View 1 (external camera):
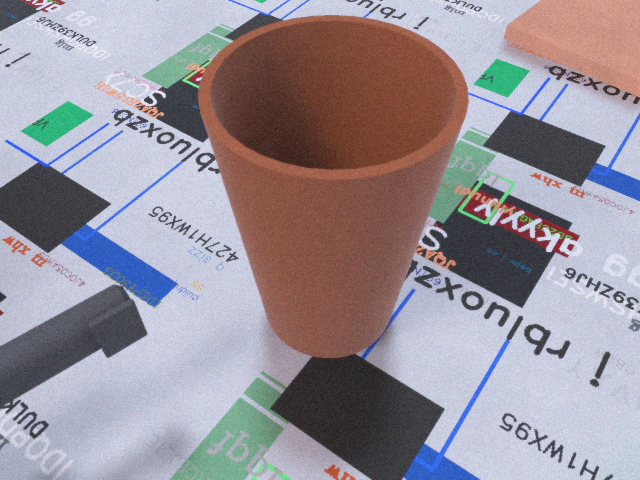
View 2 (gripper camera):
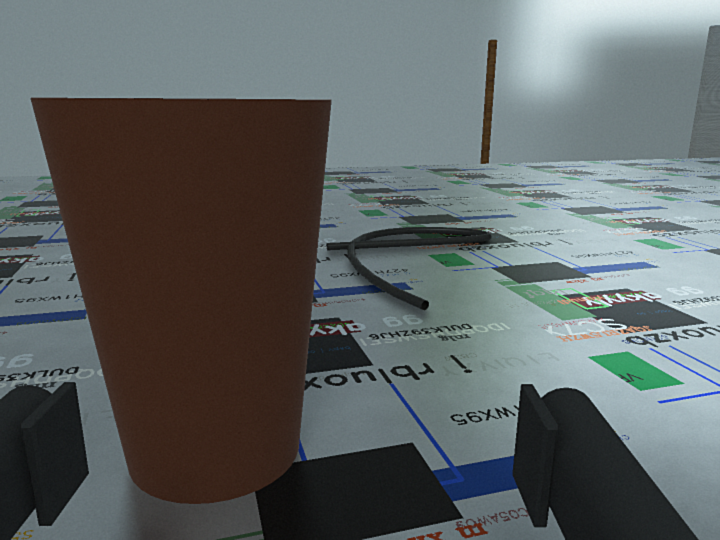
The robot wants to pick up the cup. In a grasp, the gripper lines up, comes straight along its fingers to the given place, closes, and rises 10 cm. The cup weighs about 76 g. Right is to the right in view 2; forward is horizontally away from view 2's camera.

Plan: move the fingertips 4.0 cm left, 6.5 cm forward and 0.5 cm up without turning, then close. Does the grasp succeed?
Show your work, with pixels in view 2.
Open fingertips: [47, 287] and [320, 288]
Their height above the table: 5.8 cm
Way in: clear.
The fingers overlap it by 2.6 cm from their tips.
Width at the pads: 6.4 cm
Once gripped, the pads press on it about 10° from head-on.
Weight: about 76 g
Center of mass: [205, 295]
The pads can hold that.
Answer: Yes

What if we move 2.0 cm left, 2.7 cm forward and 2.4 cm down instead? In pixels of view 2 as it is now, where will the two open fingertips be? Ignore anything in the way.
[62, 454] and [392, 455]
